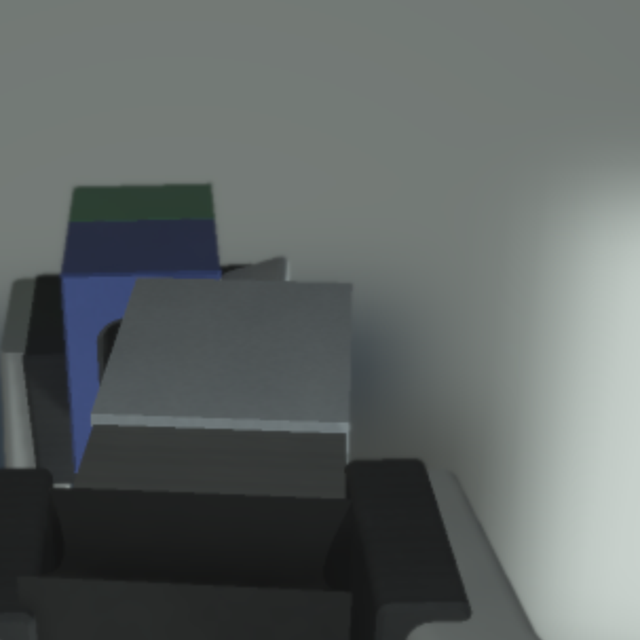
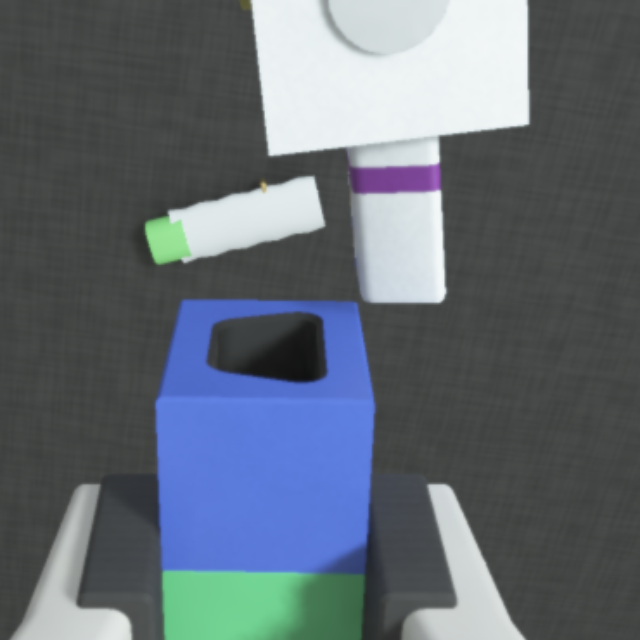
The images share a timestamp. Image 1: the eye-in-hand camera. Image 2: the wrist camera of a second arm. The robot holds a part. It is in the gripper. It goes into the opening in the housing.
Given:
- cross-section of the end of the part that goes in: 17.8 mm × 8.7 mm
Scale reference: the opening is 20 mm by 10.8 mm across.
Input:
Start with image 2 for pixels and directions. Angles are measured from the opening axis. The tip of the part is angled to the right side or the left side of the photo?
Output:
It is angled to the right side.
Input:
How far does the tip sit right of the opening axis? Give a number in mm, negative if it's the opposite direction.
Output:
13.8
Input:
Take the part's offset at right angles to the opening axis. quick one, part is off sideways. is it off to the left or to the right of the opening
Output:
to the right
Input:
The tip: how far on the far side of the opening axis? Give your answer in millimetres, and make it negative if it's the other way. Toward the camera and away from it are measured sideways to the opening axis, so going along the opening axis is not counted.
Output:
10.7
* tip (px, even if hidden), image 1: [253, 318]
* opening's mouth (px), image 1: [144, 376]
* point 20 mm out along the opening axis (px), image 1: [143, 451]
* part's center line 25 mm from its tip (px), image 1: [238, 412]
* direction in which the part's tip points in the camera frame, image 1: [0.11, -0.53, 0.84]
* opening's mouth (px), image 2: [267, 344]
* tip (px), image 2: [397, 281]
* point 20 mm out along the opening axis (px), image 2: [269, 149]
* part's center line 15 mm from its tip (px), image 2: [388, 143]
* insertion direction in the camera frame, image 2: [0.00, 0.88, 0.47]
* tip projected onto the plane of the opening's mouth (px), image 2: [395, 314]
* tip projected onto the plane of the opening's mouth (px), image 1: [251, 305]
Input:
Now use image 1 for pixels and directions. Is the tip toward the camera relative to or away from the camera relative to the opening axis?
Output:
toward
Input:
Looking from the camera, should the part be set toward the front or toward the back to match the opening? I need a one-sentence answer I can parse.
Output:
It should be set toward the back.
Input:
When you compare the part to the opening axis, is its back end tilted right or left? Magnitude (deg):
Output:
7° left
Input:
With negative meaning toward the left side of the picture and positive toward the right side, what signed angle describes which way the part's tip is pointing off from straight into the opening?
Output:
+7°
